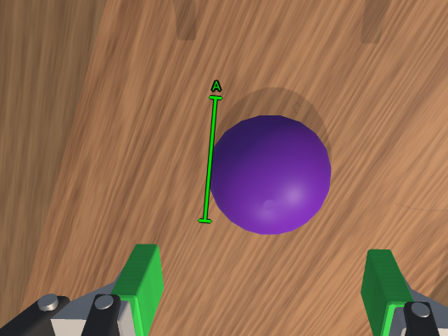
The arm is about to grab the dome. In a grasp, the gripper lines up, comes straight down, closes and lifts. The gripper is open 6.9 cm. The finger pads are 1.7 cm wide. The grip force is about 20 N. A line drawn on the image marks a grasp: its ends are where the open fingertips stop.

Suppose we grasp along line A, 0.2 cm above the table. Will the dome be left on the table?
Yes.
